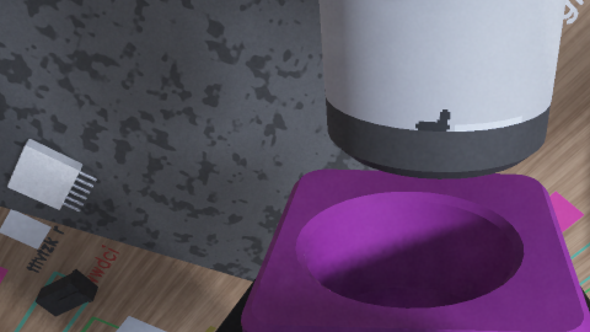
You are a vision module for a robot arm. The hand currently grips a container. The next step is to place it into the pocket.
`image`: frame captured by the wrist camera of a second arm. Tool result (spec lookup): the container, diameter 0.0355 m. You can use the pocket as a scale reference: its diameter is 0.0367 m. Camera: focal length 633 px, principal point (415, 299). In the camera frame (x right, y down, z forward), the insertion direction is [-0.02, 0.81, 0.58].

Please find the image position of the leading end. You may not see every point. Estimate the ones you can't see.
(436, 138)

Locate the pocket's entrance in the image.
(410, 241)

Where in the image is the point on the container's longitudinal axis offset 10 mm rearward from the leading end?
(438, 77)

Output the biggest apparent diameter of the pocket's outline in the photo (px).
212

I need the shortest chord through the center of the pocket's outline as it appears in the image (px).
107

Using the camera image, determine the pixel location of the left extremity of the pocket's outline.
(305, 238)

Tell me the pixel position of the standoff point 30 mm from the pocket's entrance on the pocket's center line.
(413, 64)

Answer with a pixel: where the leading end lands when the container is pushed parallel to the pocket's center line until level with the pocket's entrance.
(432, 227)

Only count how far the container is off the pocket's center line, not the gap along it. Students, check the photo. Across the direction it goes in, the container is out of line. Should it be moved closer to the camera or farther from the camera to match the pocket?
Closer

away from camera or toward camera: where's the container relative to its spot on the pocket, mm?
away from camera, 5.2 mm

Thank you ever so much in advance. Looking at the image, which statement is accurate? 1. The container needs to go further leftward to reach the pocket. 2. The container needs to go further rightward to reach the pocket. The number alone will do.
1

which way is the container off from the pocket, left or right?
right
